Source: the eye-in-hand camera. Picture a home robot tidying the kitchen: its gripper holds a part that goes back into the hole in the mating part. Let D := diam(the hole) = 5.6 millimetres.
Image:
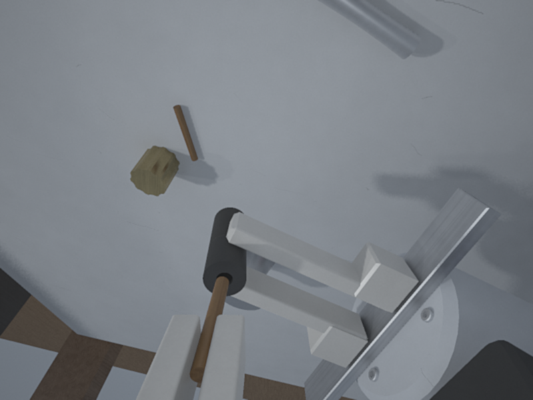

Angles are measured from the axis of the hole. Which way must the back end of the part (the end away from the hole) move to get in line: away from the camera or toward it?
Away from the camera
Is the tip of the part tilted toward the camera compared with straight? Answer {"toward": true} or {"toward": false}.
{"toward": false}
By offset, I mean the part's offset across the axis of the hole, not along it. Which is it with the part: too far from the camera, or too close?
Too close to the camera, 3 mm.
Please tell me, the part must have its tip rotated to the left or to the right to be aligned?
To the left.
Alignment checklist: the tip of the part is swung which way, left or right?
right
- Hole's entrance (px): (224, 279)
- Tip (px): (222, 282)
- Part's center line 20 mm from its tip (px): (211, 324)
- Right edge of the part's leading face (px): (228, 283)
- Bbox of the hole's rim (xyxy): [216, 272, 232, 285]
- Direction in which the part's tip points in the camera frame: [0.01, -0.30, 0.95]
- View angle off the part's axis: 32°
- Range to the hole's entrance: 11.2 cm
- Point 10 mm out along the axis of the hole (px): (222, 300)
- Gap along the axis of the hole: 6 mm
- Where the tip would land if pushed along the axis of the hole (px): (223, 271)
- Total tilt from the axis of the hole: 8°
